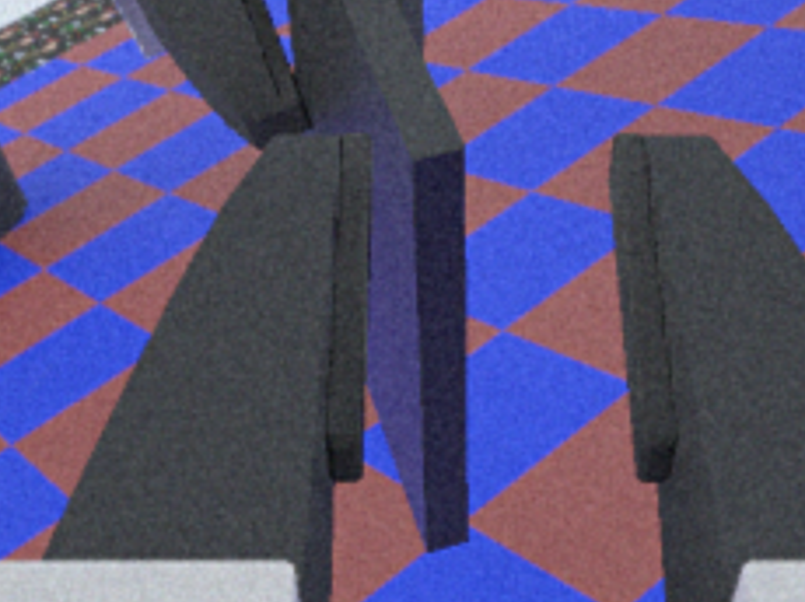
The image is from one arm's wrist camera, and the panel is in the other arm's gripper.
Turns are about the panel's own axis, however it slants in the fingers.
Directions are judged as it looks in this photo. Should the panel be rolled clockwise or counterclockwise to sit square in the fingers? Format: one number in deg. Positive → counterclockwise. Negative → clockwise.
14

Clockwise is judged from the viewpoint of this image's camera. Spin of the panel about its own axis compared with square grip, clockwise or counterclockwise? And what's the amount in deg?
Clockwise, 14 degrees

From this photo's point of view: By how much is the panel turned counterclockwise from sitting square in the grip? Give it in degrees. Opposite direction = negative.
-14

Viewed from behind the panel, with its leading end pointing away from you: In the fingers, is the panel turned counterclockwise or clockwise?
Counterclockwise
